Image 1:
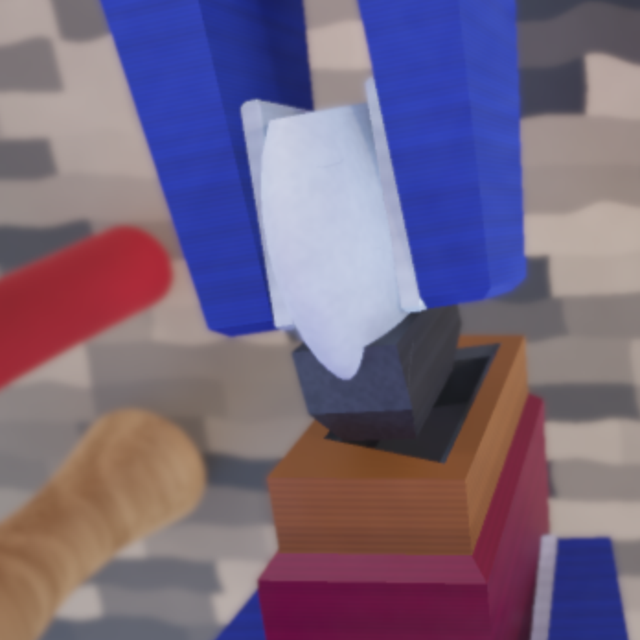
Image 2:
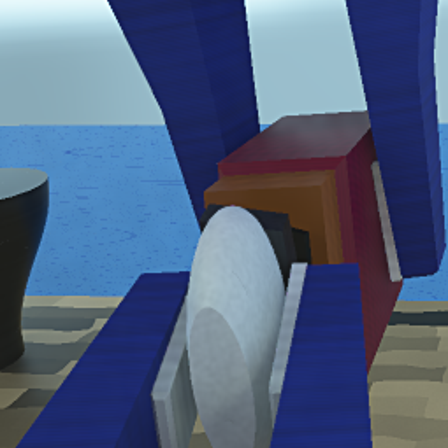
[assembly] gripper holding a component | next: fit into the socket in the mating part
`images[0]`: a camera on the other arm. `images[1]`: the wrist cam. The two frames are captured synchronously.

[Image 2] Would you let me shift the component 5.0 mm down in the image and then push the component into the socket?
Not yet. Tilt the component's back end 10° left and 3° up in the image, pivoting on its leading end. Turn it 4° clockwise, as seen from its back end. Then make that move, and push it straight in.
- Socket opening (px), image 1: [417, 394]
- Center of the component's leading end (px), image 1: [399, 407]
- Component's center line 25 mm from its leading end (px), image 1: [330, 143]
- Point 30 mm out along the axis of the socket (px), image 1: [386, 89]
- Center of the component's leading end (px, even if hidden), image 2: [267, 263]
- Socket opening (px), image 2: [272, 295]
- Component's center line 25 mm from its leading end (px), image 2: [228, 372]
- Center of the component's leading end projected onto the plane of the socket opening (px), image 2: [269, 259]
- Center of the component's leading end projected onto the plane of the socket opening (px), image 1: [400, 418]
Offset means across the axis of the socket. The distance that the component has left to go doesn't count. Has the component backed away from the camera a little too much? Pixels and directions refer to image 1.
No
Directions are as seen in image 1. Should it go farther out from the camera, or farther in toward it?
Farther out from the camera, 4.7 mm.
